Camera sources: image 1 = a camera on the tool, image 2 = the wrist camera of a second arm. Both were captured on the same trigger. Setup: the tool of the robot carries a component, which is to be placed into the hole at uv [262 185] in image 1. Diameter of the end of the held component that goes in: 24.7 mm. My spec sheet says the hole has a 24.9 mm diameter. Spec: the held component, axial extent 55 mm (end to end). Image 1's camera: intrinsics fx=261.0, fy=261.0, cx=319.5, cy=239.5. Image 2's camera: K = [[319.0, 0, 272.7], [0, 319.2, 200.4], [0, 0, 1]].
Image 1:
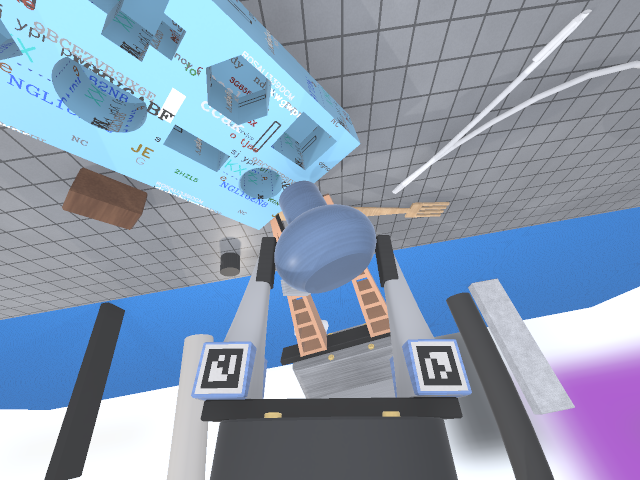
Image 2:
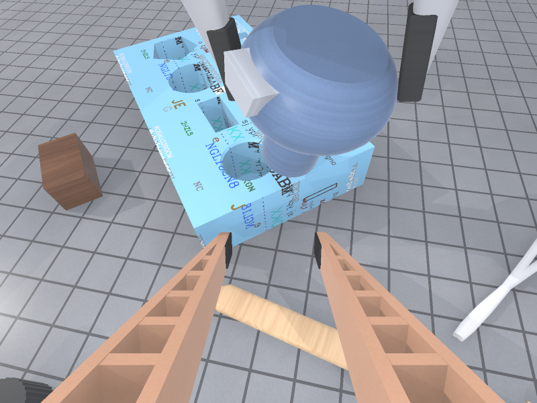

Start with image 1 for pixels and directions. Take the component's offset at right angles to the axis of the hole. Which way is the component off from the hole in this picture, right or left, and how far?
Right, 20.5 mm

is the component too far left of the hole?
no

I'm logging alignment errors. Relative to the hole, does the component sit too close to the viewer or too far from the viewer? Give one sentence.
It sits too far from the viewer.

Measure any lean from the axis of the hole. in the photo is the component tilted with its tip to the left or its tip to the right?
left
